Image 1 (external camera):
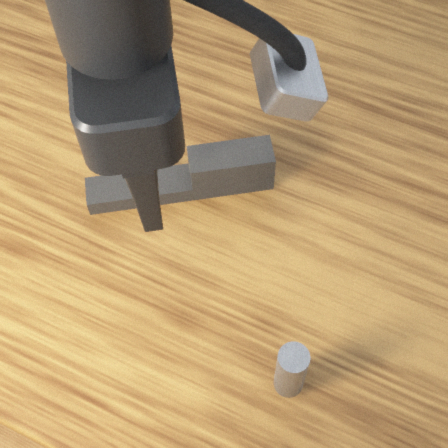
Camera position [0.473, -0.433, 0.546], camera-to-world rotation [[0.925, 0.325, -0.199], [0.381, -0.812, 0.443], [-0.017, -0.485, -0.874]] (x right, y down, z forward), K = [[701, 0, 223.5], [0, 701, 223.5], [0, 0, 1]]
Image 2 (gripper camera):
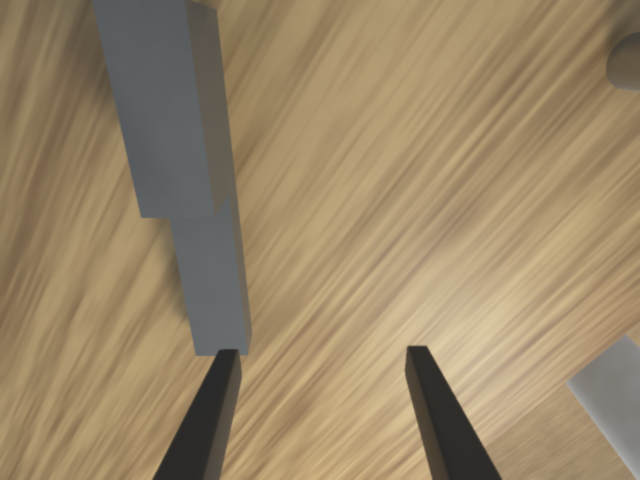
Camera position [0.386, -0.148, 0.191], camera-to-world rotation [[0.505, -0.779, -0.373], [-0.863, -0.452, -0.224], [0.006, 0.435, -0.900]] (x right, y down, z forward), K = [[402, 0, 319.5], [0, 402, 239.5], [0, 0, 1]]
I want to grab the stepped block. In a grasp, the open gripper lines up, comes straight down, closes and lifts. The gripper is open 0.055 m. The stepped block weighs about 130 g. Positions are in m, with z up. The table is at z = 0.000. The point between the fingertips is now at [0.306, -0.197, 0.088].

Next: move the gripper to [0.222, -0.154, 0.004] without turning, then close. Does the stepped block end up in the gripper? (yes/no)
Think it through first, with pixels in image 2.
Open fingertips: [133, 327] and [229, 325]
Their height above the table: 0.004 m
Way in: a finger hits the stepped block at [226, 347].
Answer: no

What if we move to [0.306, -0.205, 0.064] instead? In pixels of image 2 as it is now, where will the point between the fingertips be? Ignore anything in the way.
[340, 326]

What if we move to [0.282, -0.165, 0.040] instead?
[232, 292]

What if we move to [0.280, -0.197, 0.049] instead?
[292, 337]

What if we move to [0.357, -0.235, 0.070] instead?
[492, 267]
